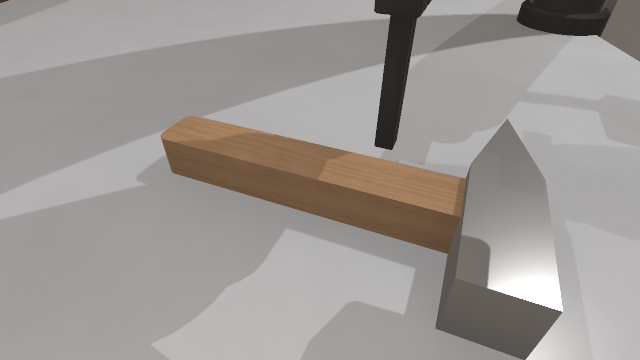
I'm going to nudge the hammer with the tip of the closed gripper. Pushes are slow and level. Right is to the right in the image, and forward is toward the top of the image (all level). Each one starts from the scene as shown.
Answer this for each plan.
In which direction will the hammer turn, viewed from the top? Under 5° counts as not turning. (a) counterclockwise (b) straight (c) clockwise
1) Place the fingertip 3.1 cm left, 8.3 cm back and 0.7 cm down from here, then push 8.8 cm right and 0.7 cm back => a
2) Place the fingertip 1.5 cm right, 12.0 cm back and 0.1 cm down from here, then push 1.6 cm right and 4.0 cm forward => a
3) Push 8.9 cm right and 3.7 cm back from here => c
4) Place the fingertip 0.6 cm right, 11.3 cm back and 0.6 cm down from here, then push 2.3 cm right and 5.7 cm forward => b
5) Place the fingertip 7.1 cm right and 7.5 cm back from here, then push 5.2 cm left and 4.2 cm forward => a
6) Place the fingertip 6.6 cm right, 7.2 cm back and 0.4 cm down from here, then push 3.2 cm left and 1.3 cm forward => b
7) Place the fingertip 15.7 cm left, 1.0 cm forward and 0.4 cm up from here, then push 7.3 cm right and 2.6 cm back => b
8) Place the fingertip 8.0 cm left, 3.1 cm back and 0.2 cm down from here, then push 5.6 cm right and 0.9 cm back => c
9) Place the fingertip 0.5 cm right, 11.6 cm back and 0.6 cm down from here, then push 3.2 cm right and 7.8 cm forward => b
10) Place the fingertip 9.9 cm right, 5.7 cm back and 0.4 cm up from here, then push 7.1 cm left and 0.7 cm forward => a
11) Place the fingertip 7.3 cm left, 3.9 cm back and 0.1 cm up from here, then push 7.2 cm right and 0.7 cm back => c
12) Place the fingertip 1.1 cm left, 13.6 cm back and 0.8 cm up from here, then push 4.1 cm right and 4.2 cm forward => a
